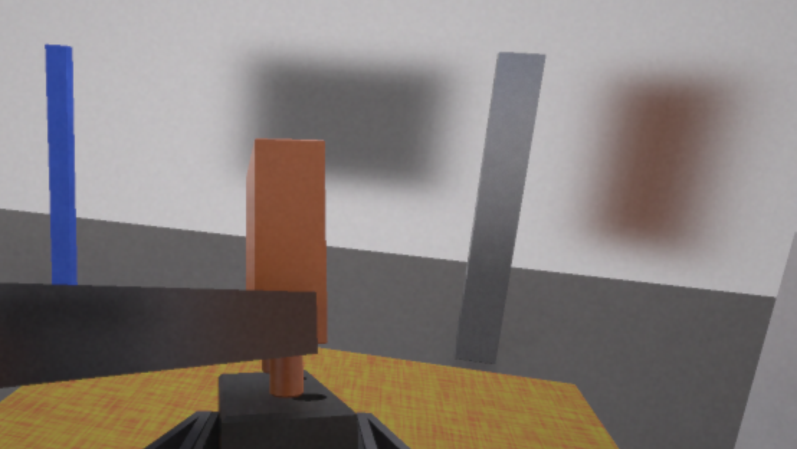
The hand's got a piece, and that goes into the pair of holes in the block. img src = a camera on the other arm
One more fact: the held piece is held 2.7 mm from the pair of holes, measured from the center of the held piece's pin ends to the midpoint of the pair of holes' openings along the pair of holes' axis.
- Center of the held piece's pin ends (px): (280, 381)
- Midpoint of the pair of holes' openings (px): (299, 387)
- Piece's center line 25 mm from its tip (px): (280, 291)
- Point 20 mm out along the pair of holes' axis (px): (298, 317)
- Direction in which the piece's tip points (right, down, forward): [0.01, 0.99, -0.10]
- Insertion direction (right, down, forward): [0.02, 0.99, -0.14]
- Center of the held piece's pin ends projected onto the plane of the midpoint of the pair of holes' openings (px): (280, 391)
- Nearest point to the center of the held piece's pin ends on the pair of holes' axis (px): (299, 377)
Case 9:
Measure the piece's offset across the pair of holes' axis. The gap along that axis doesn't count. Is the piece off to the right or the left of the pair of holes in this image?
The left
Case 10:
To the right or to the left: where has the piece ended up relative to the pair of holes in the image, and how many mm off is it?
To the left, 5 mm
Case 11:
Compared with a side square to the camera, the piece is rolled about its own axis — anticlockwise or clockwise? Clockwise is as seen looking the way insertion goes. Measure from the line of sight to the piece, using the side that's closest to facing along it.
Anticlockwise
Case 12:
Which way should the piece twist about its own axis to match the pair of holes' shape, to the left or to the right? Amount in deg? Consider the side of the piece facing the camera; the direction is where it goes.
Right, 1°
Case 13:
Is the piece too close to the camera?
Yes.
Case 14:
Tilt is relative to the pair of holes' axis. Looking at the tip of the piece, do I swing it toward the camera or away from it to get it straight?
Toward
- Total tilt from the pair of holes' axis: 2°
